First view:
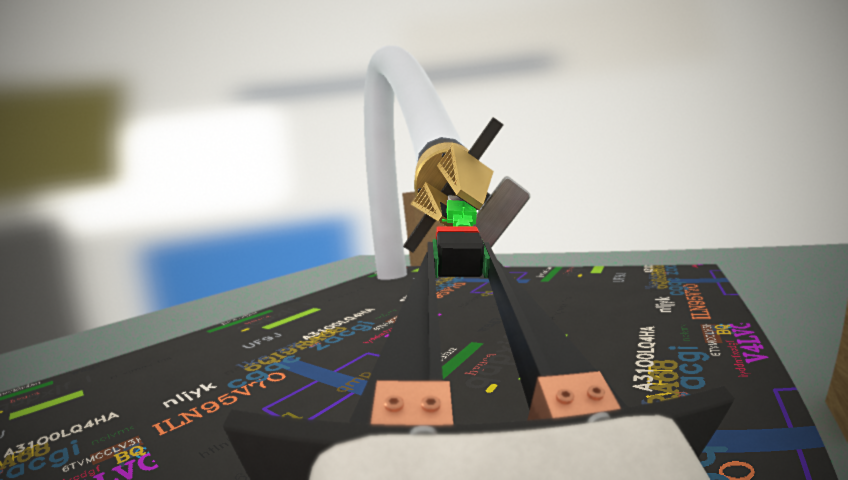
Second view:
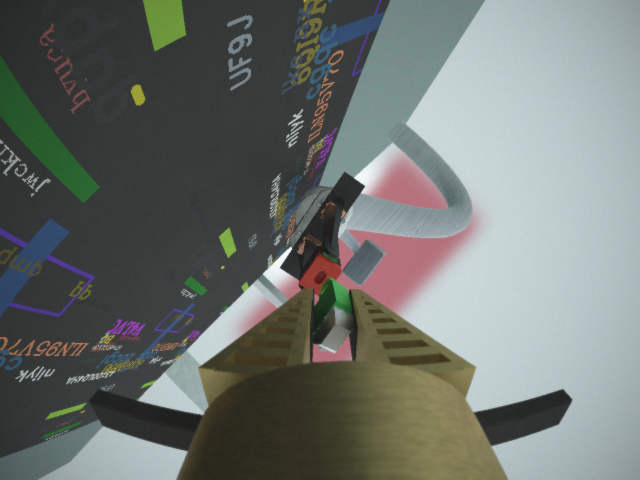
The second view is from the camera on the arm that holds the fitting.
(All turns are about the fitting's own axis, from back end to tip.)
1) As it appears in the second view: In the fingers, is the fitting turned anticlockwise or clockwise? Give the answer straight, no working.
clockwise

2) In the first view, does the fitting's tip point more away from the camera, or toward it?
toward

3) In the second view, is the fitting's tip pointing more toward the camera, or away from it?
away
